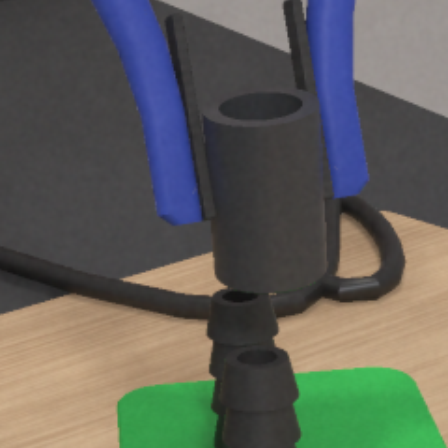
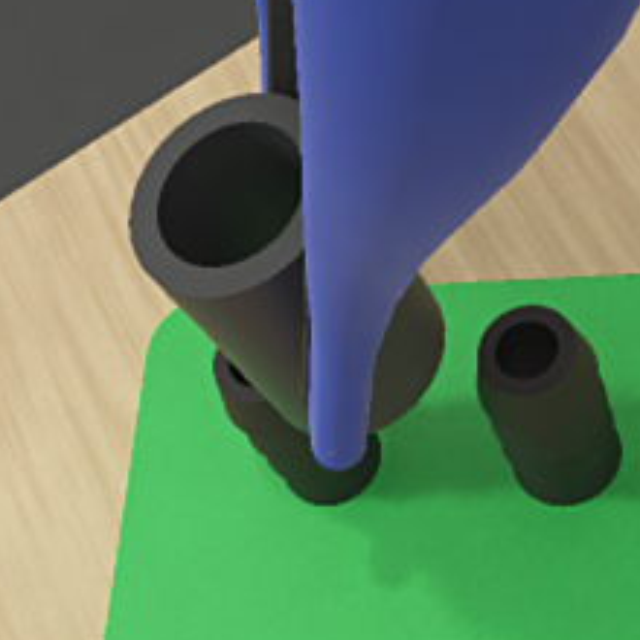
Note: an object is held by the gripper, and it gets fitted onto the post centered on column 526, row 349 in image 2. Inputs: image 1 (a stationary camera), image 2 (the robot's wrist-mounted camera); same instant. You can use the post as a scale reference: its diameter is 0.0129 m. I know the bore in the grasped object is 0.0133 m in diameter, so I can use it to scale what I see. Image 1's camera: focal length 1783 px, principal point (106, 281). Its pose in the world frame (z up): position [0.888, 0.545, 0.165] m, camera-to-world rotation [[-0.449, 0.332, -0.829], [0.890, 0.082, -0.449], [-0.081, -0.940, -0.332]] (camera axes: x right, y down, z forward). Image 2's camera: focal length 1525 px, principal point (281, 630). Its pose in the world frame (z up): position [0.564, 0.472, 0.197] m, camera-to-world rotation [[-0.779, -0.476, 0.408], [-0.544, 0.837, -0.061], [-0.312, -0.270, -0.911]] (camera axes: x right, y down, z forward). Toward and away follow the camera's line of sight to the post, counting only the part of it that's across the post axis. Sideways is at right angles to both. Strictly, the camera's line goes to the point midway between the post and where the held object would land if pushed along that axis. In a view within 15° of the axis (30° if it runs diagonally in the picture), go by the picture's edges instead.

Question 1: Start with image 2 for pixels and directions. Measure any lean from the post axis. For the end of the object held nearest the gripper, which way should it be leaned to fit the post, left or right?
right
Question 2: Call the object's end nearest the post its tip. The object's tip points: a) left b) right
b
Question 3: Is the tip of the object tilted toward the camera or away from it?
toward
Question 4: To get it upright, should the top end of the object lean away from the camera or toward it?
toward
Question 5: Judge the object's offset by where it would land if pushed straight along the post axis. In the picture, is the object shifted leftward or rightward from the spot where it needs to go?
It's shifted leftward.
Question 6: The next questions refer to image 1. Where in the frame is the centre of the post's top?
(240, 295)
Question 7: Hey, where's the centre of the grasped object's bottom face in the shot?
(270, 270)
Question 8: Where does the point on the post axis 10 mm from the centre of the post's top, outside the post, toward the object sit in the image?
(237, 241)
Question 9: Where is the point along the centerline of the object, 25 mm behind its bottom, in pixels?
(261, 127)
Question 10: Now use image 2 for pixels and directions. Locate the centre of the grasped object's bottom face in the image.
(355, 352)
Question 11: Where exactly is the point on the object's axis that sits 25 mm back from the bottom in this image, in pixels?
(248, 217)
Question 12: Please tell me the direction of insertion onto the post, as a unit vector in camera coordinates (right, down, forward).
[0.31, 0.27, 0.91]
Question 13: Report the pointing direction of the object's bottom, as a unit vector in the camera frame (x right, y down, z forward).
[0.39, 0.29, 0.87]
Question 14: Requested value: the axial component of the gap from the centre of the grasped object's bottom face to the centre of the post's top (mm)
9 mm
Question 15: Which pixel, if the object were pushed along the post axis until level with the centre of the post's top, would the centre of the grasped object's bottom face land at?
(379, 392)
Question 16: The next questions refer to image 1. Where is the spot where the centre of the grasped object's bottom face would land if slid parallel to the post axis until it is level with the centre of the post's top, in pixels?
(273, 323)
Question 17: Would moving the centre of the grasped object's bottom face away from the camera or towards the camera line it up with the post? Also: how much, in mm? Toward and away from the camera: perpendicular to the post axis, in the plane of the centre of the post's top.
away, 14 mm
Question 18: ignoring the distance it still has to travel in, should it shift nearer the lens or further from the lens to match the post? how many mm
further from the lens, 14 mm
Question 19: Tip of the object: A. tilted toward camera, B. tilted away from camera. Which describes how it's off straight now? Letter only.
B
